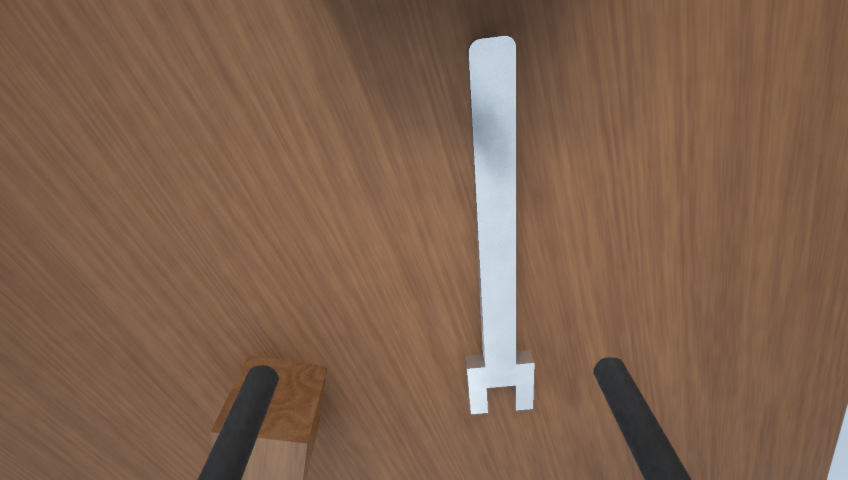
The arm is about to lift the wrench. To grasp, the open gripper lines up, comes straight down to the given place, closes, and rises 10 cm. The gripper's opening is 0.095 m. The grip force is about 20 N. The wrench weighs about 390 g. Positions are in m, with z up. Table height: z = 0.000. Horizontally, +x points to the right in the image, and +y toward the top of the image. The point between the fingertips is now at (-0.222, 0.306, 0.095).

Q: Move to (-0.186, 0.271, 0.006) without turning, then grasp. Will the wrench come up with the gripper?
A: Yes

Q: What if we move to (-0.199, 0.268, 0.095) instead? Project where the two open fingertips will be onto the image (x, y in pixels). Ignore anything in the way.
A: (365, 446) and (635, 440)

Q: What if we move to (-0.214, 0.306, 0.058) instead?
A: (329, 296) and (576, 290)
